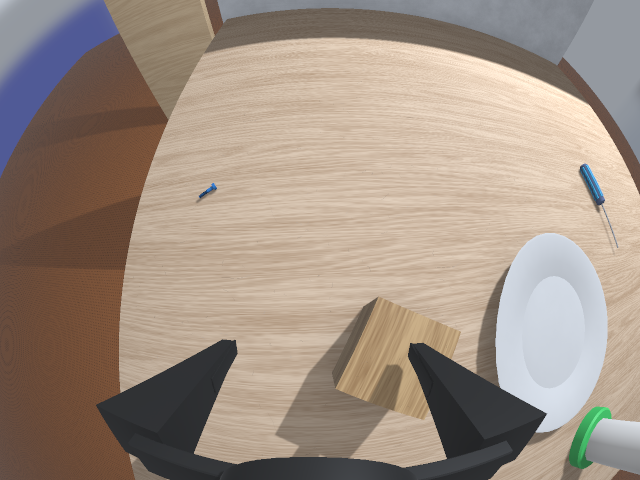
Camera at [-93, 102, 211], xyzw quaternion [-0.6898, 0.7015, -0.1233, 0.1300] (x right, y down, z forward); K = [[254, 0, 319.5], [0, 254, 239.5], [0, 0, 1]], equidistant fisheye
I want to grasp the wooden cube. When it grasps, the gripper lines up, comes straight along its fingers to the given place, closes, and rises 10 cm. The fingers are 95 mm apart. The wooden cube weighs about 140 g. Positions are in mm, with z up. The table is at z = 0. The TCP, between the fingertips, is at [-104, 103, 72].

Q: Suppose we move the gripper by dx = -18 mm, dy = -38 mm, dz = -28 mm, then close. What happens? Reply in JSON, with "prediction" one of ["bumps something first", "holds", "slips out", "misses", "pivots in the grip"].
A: {"prediction": "holds"}

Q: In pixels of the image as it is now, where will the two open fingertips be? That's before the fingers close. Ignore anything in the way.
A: [309, 373] and [447, 365]

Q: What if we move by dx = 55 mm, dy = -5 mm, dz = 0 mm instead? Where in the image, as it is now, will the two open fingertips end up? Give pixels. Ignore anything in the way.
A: [250, 252] and [409, 254]

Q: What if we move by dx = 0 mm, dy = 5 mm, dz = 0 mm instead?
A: [228, 345] and [400, 350]
